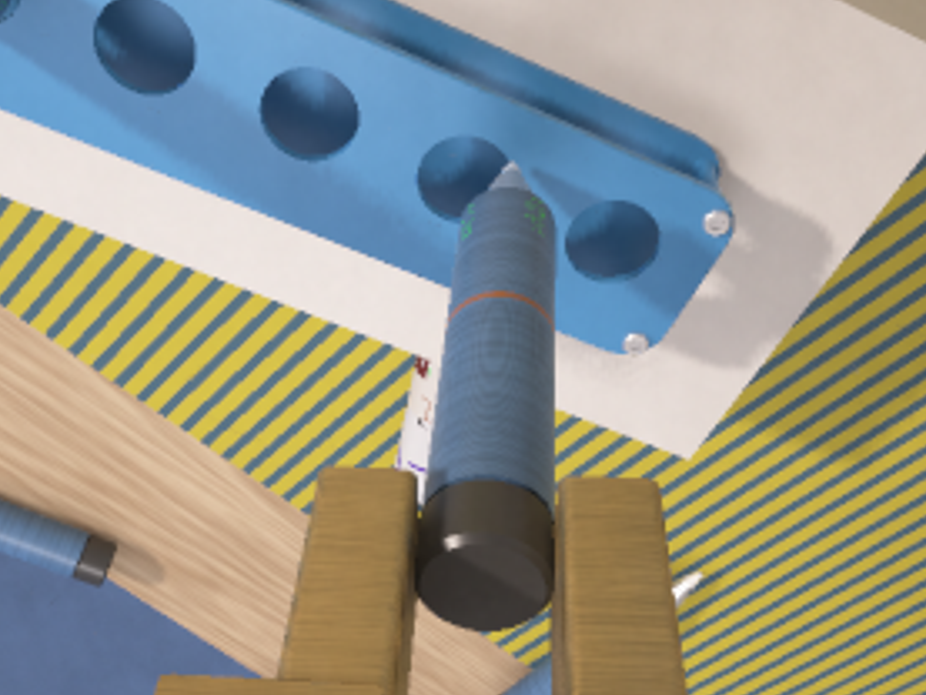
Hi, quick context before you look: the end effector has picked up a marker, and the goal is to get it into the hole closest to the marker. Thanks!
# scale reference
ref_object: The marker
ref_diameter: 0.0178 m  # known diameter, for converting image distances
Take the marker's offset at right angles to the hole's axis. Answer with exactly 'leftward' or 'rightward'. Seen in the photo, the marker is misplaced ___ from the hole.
rightward
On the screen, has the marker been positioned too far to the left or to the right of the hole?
It has been positioned too far to the right.
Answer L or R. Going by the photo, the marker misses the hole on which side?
R
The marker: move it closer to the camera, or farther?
Farther
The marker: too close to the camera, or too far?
Too close
